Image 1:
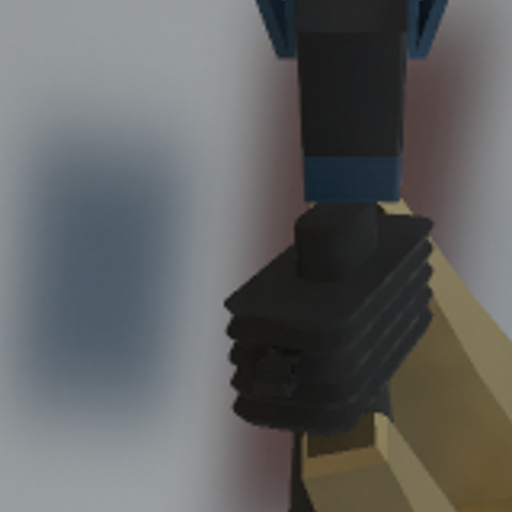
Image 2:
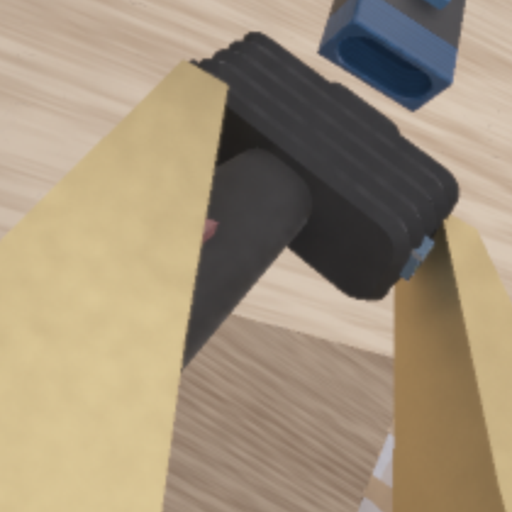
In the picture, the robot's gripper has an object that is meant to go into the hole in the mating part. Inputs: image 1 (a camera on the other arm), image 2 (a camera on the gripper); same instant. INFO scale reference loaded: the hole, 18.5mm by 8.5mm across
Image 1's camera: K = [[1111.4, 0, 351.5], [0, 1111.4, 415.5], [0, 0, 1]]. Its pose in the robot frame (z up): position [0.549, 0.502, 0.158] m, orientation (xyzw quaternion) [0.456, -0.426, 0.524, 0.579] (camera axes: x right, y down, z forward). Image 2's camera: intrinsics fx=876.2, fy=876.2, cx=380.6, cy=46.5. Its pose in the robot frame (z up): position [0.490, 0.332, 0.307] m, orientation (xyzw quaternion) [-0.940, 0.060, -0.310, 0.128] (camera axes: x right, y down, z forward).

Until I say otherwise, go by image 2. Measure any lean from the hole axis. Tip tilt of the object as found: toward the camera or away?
As found, the tip is tilted 15° away from the camera.

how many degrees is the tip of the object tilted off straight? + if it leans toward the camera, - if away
-15°

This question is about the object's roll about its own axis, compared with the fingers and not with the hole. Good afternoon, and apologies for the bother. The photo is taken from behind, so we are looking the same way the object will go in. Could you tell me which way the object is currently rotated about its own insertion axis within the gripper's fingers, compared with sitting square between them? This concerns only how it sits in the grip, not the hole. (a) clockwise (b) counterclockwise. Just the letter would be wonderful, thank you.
b

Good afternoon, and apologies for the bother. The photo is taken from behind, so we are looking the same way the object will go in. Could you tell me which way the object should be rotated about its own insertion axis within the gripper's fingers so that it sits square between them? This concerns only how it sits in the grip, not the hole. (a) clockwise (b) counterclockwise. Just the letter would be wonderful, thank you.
a

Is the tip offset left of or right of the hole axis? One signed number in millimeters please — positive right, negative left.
-2

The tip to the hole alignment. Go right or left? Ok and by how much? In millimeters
2 mm right

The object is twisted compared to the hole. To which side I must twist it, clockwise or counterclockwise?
Clockwise

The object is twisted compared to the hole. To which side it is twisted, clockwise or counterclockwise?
Counterclockwise

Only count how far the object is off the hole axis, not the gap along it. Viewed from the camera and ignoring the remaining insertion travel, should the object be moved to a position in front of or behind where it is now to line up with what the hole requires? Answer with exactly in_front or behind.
in_front

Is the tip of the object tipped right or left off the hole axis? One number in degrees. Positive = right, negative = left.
24

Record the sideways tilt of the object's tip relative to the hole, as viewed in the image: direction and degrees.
Right, 24°
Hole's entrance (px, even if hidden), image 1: (351, 145)
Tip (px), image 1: (335, 210)
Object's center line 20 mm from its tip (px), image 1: (340, 342)
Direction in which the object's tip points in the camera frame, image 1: [-0.03, -0.88, -0.47]
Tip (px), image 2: (360, 118)
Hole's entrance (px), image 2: (384, 69)
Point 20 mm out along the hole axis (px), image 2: (362, 160)
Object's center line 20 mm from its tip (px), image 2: (289, 176)
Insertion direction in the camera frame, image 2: [0.17, -0.71, 0.68]
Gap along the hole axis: 11 mm
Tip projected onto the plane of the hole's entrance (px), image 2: (371, 71)
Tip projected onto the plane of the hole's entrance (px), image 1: (334, 151)
